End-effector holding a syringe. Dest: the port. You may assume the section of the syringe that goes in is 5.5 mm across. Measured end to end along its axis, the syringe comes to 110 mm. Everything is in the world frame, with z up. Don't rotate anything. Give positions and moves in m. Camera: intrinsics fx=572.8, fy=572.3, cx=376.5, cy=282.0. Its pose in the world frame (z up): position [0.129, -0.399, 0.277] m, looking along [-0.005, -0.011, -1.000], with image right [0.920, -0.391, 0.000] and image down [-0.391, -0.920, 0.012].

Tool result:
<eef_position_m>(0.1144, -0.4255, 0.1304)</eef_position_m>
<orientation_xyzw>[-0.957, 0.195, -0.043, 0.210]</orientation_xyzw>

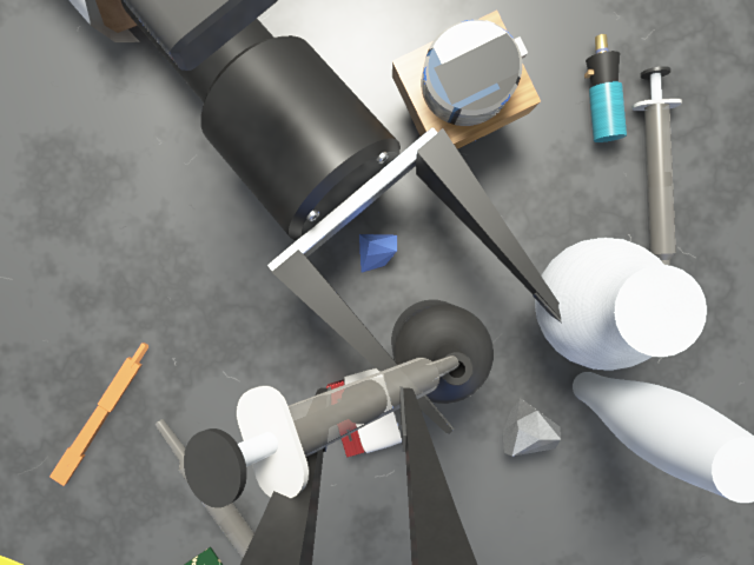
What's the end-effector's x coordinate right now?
0.1144

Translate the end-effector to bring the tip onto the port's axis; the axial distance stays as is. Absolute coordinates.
(0.1149, -0.4284, 0.1304)

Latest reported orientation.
[-0.957, 0.195, -0.043, 0.210]
